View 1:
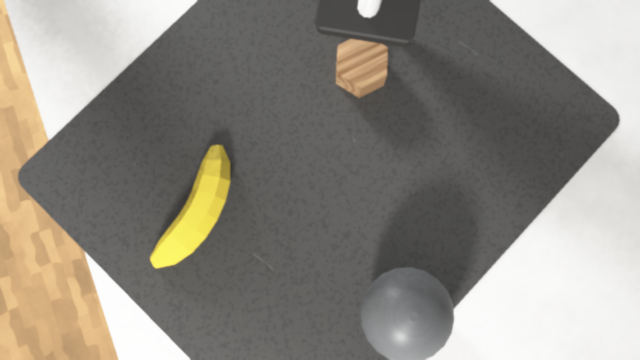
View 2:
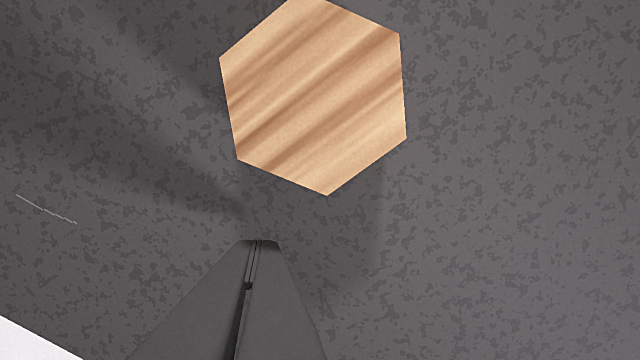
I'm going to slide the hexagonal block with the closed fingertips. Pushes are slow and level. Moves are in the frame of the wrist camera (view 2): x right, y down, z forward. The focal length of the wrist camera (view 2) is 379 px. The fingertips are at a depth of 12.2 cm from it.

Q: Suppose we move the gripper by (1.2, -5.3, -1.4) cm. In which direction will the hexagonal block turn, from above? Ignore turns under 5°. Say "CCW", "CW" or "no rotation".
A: CW

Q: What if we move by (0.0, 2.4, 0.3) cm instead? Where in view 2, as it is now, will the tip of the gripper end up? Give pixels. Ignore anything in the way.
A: (259, 315)

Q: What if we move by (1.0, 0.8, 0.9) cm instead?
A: (291, 262)

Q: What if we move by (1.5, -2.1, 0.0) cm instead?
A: (305, 179)
